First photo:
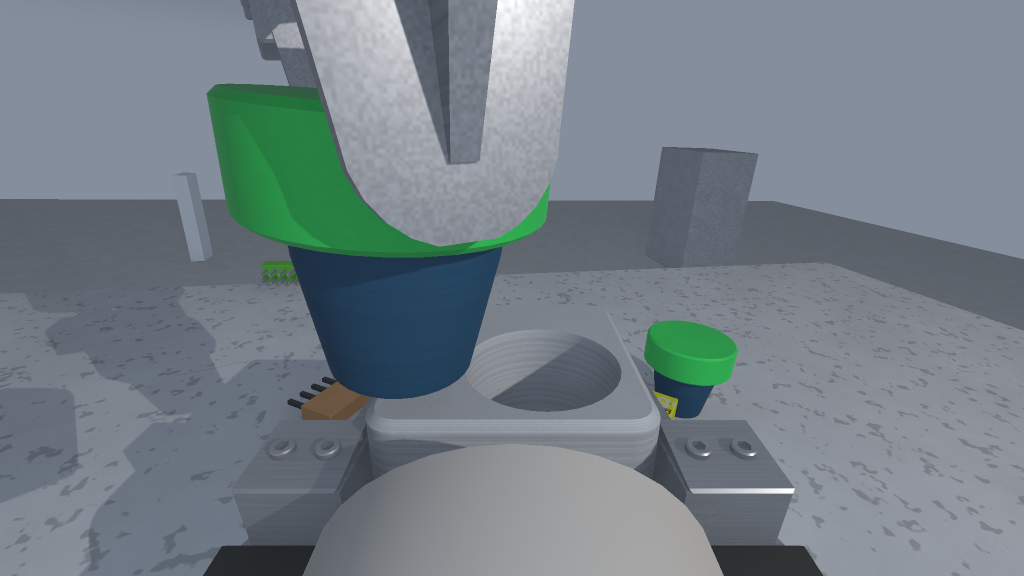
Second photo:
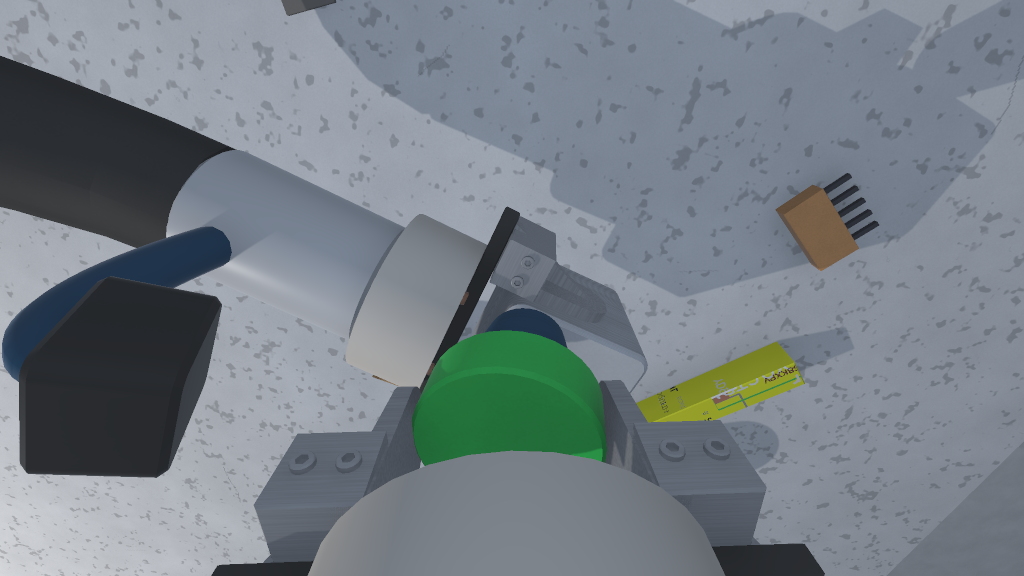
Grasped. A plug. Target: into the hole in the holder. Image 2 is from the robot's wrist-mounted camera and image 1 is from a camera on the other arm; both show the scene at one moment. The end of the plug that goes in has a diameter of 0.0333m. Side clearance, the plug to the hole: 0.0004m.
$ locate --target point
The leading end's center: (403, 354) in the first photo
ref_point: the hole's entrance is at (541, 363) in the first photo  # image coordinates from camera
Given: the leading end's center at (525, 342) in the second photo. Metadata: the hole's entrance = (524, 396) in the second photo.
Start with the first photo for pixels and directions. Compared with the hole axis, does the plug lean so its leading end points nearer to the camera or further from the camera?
further

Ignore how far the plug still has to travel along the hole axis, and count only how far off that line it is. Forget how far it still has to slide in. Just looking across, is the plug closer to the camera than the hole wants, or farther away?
closer

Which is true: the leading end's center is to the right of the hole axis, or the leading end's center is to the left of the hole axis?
left

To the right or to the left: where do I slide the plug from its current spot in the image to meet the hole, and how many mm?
To the right, 27.8 mm

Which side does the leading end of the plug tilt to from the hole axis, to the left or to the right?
left

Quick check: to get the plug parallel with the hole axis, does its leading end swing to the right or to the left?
right
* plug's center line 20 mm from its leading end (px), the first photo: (401, 253)
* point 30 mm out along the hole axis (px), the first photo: (545, 230)
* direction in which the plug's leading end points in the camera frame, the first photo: [-0.09, 0.91, 0.40]
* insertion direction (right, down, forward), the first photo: [0.00, 0.94, 0.34]
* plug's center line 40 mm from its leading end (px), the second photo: (508, 436)
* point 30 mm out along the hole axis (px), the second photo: (523, 459)
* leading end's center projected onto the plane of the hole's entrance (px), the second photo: (525, 327)
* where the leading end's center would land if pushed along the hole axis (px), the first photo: (407, 397)

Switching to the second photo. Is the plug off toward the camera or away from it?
toward
